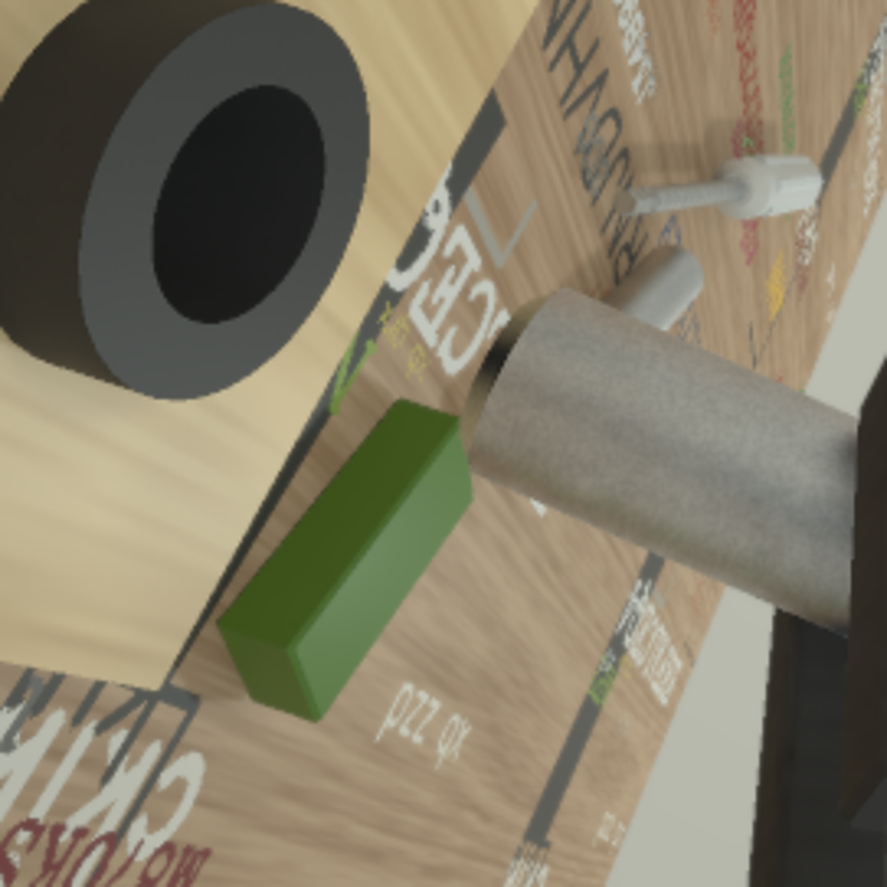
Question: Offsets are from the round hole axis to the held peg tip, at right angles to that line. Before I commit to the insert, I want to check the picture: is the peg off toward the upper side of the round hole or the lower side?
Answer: It's off toward the lower side in the picture.
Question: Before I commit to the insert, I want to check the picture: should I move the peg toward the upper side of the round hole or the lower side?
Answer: Move it toward the upper side in the picture.
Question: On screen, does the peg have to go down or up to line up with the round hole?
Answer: Up
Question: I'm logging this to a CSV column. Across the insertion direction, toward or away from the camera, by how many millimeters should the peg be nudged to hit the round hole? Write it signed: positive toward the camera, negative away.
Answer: -1
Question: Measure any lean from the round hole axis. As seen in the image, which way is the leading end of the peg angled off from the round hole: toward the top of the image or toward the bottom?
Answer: top
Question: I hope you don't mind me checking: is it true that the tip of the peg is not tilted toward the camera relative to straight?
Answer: No
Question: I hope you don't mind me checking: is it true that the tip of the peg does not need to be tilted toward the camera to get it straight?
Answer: Yes
